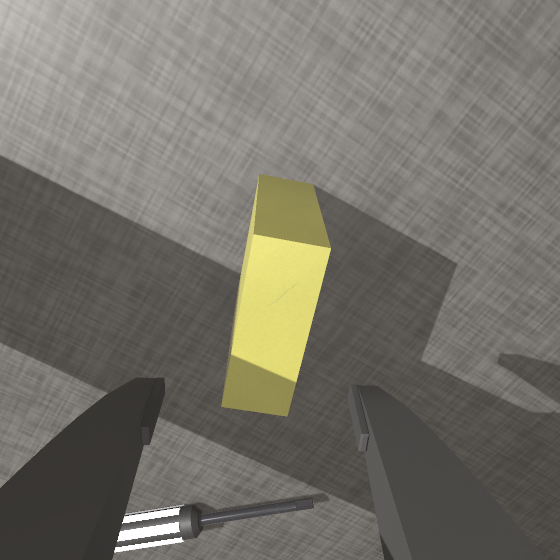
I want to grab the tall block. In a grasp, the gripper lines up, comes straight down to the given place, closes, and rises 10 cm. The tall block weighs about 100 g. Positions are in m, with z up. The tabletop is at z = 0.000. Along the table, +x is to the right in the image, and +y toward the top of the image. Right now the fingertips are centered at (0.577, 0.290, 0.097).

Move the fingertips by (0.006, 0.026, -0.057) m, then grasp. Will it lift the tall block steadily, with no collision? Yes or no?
Yes
